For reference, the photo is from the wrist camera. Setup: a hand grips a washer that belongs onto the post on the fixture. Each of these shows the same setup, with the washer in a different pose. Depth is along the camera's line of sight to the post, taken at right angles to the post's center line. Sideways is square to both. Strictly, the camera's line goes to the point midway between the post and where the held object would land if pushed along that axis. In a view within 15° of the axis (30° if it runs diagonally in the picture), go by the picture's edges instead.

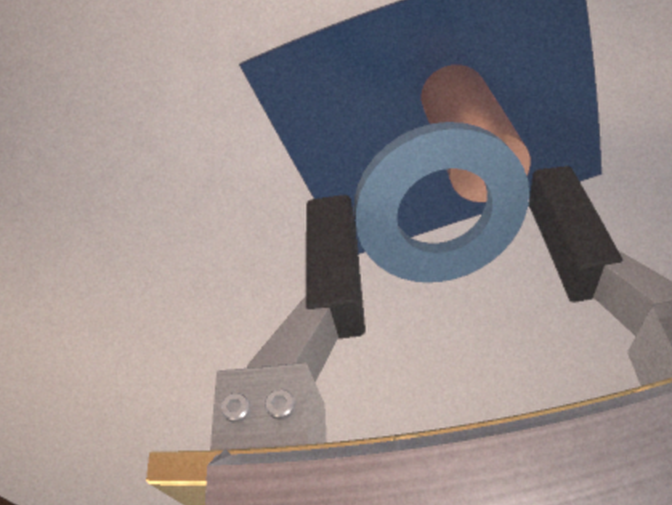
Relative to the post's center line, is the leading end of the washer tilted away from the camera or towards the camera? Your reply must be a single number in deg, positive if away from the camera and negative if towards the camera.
6

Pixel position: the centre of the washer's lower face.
(441, 203)

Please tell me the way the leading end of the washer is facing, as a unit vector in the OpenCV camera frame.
[-0.16, -0.57, 0.81]

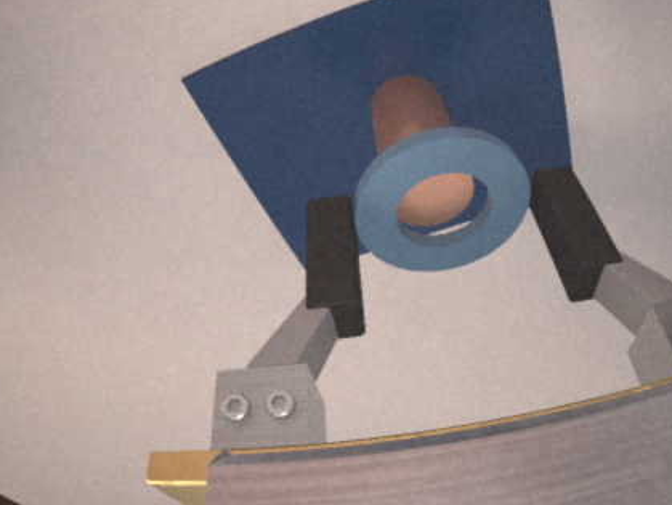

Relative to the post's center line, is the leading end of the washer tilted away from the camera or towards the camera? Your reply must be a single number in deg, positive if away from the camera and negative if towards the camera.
-2

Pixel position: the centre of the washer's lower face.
(441, 200)

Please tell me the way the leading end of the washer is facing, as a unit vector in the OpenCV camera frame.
[-0.12, -0.70, 0.70]

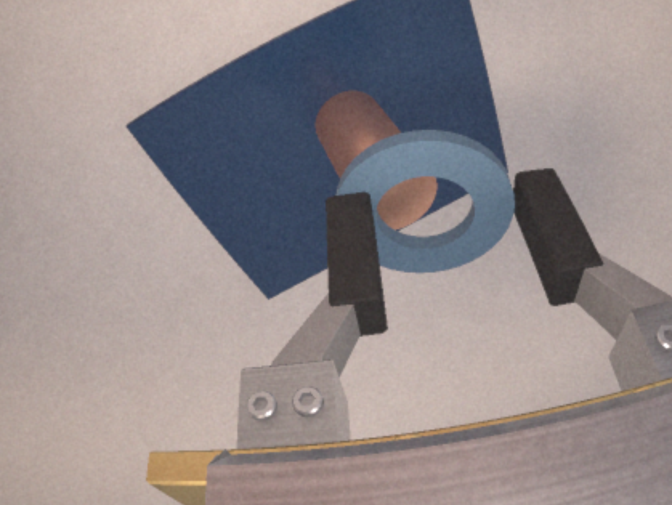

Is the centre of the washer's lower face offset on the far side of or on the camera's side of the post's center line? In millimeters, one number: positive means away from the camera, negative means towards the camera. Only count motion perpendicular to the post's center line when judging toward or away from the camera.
-3

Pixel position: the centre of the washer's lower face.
(424, 202)

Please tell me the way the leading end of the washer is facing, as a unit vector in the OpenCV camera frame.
[0.00, -0.72, 0.70]

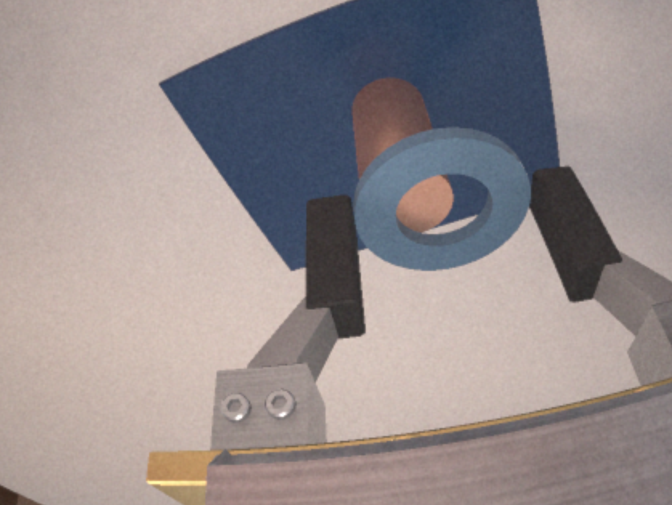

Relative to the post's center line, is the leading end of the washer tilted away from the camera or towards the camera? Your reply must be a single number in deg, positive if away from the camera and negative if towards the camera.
0

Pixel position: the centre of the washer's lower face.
(441, 200)

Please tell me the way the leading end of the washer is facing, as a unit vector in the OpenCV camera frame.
[-0.10, -0.72, 0.69]
